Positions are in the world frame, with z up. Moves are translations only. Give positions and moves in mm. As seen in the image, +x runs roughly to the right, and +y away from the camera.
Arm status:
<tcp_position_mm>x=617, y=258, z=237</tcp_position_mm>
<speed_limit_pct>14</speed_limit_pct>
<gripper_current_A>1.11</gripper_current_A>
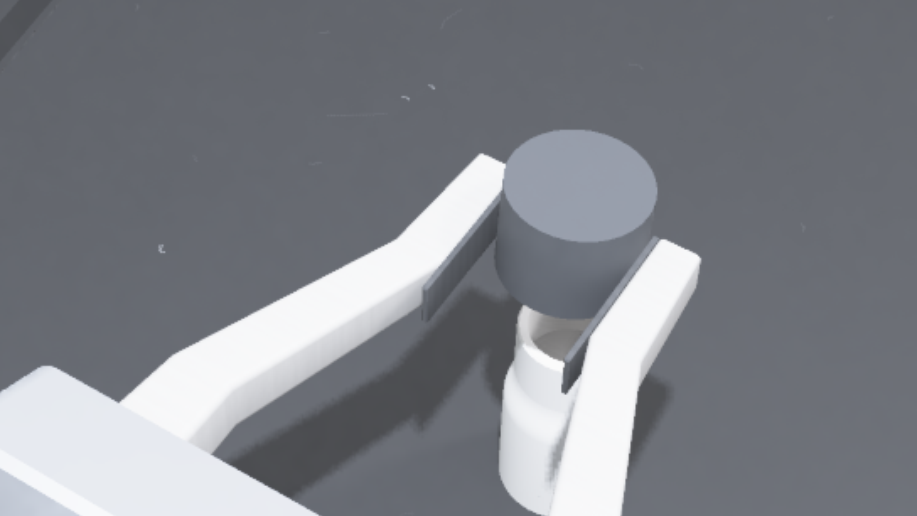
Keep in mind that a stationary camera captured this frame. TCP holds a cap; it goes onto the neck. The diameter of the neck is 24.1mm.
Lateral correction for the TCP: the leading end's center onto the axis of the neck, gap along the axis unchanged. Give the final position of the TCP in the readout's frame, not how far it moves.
x=620, y=259, z=237
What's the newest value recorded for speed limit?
14%
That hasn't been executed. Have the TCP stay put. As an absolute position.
x=617, y=258, z=237
